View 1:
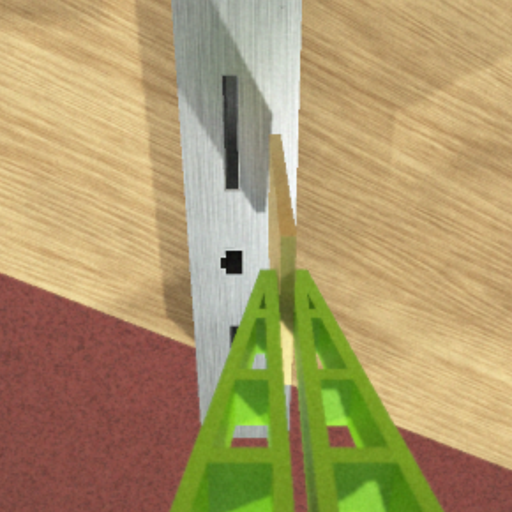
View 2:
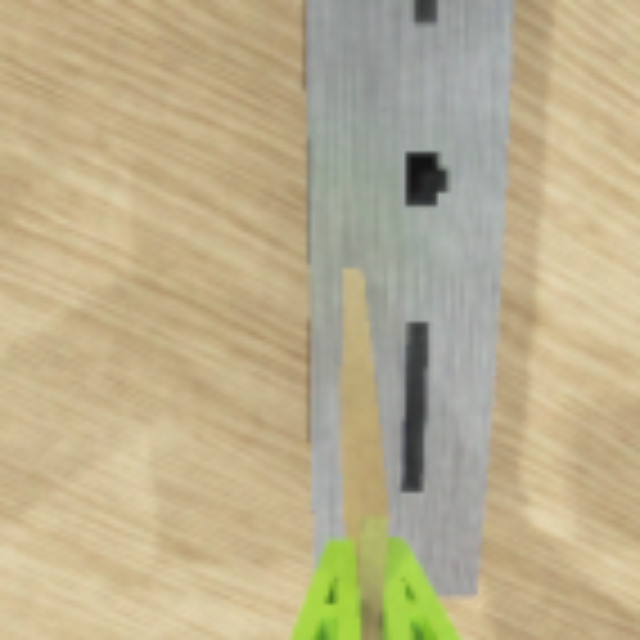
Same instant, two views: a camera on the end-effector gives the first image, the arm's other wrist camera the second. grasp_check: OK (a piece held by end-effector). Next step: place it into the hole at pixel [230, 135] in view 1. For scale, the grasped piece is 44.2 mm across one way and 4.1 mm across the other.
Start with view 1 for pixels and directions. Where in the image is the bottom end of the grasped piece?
(274, 192)

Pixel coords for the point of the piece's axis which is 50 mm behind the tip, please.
(280, 253)

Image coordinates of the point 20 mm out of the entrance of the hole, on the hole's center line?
(229, 159)

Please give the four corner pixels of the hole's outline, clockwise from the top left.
(222, 76), (236, 76), (238, 189), (225, 189)

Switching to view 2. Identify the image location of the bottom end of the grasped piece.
(350, 359)

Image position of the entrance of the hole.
(415, 411)

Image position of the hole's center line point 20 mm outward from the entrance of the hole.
(423, 451)

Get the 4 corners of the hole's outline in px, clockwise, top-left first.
(407, 323), (429, 323), (421, 492), (402, 492)

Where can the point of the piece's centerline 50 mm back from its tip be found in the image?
(360, 495)

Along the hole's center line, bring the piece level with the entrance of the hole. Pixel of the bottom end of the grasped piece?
(349, 341)

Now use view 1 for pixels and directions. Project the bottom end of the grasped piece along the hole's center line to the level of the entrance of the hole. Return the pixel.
(273, 179)

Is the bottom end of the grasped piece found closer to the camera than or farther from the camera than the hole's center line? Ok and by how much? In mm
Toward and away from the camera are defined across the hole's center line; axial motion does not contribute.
Farther, 18 mm

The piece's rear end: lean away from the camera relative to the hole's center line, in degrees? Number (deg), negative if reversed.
-7

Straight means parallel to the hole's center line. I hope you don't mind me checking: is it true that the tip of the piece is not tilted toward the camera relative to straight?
Yes

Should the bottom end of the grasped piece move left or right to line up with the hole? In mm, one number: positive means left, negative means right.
+16

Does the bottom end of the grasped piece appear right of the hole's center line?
Yes

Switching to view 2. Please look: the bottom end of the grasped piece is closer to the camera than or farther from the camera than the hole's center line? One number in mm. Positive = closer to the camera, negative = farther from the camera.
+20

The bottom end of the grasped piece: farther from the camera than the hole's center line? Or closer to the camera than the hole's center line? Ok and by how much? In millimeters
Closer, 20 mm
